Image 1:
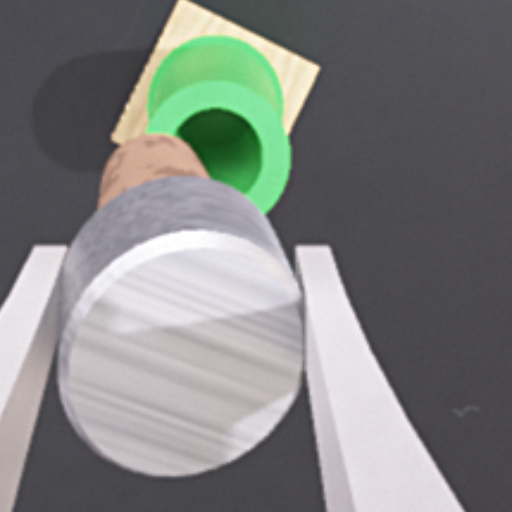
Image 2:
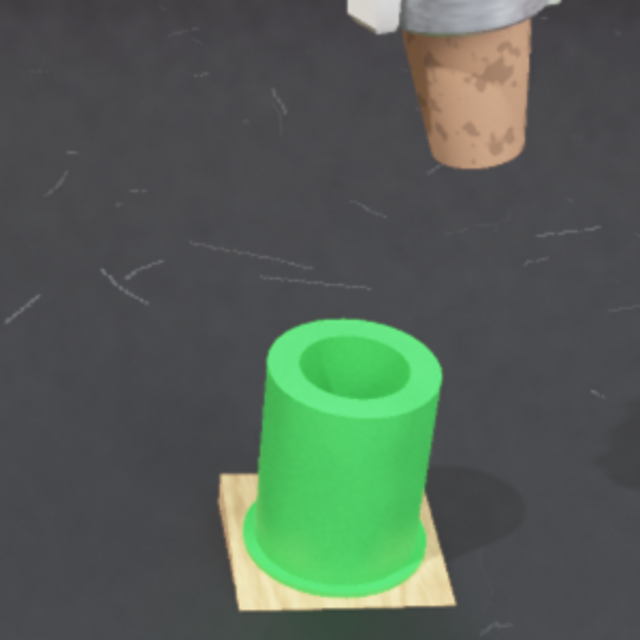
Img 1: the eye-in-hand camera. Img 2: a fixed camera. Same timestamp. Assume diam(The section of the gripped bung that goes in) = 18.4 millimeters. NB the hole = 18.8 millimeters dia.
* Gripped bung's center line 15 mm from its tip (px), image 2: (469, 52)
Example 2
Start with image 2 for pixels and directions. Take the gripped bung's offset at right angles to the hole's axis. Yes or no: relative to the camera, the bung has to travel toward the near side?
No
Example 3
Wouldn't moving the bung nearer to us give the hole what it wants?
No
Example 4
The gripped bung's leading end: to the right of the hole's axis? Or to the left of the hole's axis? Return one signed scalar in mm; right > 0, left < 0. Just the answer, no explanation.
14.4
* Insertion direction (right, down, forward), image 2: [-0.15, 0.78, 0.61]
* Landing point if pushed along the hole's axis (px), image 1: (169, 96)
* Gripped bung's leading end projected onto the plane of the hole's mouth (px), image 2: (440, 389)
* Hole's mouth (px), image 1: (215, 156)
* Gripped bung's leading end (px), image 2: (477, 146)
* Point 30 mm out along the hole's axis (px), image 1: (216, 220)
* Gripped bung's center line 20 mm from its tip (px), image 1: (169, 265)
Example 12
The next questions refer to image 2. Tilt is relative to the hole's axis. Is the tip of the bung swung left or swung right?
It's swung right.
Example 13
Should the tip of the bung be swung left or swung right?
It should be swung left.
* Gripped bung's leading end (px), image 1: (151, 180)
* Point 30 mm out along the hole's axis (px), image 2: (374, 208)
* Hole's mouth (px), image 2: (355, 367)
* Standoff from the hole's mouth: 44.7 mm
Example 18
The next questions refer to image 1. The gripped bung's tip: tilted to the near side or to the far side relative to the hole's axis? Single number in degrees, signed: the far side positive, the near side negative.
-7
